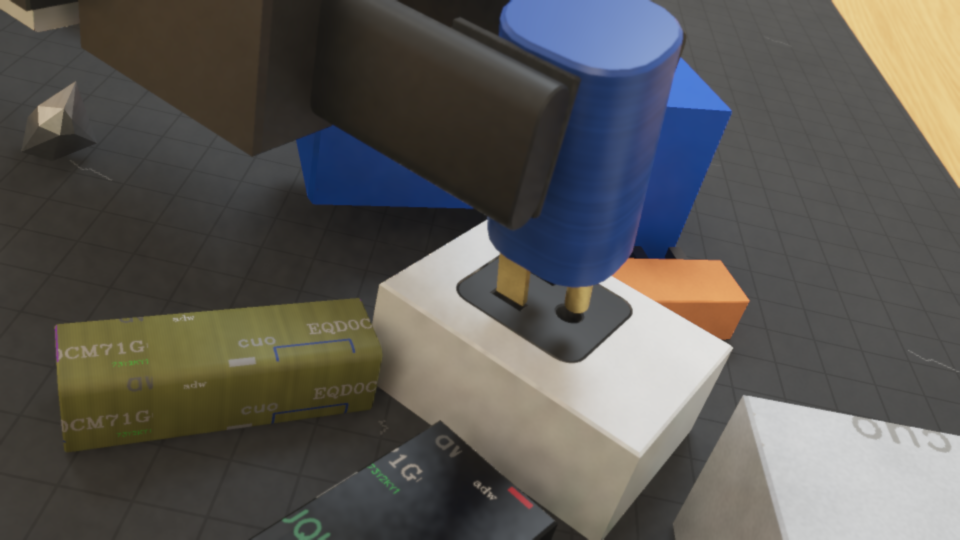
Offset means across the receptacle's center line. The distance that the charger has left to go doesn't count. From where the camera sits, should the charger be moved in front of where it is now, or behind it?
behind
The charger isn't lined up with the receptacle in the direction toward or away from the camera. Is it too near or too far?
Too near
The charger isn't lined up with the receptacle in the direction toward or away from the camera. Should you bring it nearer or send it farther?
Farther
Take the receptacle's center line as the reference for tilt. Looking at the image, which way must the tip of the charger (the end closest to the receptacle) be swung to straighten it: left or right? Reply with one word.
left
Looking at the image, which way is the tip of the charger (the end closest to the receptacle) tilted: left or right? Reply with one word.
right
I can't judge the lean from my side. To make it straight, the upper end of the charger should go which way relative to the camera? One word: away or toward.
away
